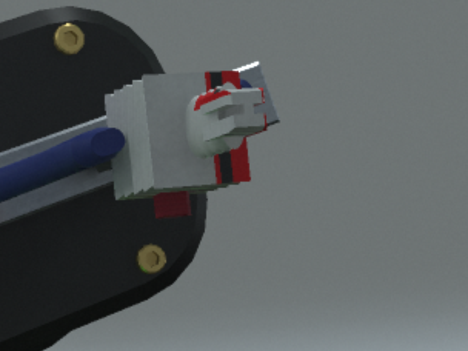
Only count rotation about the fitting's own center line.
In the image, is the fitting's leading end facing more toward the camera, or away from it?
toward
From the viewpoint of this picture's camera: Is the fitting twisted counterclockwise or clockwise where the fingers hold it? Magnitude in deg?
15° clockwise
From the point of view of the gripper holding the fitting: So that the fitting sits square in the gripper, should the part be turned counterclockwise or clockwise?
clockwise
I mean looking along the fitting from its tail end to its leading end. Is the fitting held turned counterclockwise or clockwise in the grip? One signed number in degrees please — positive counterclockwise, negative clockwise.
15
